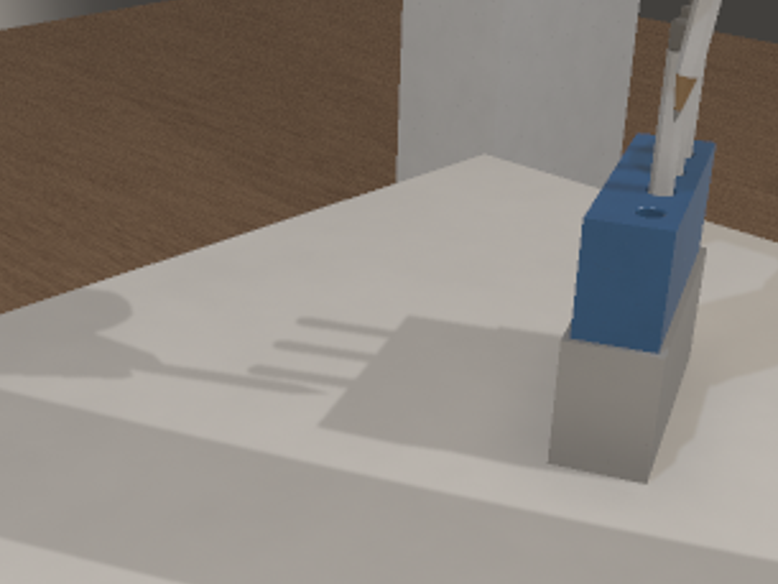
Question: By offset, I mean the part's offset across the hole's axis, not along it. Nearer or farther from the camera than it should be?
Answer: farther
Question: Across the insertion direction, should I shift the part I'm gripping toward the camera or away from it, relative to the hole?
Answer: I should shift it toward the camera.
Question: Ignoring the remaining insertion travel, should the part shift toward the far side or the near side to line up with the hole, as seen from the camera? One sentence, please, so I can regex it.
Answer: It should shift toward the near side.
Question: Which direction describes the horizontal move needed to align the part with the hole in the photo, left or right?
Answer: Left
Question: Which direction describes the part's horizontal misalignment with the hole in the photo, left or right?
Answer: Right
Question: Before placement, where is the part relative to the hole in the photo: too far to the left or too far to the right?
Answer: It's too far to the right.
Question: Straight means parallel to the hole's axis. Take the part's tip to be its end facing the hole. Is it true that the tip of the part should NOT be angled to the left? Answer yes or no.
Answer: yes
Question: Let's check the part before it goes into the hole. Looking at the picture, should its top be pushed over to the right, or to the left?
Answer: Left
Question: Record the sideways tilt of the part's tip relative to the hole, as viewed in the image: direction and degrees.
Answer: Left, 7°
